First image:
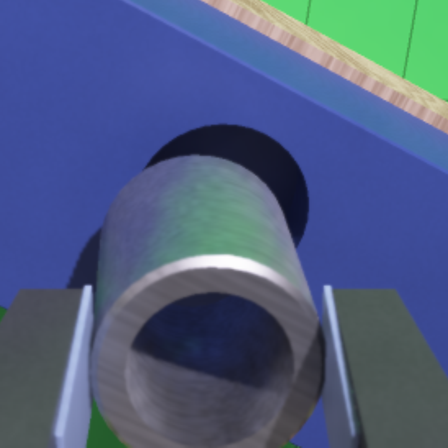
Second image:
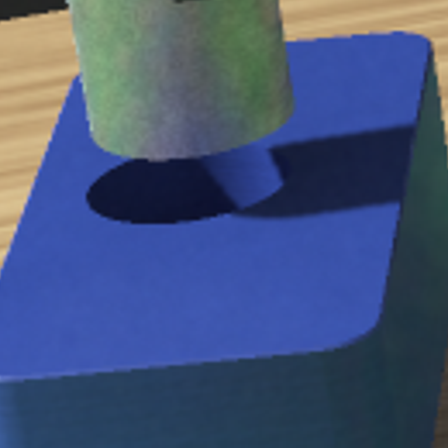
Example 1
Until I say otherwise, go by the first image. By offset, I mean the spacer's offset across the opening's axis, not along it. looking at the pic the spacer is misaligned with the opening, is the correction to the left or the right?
to the right

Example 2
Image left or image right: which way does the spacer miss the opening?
Image left

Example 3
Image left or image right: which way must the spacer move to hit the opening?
Image right
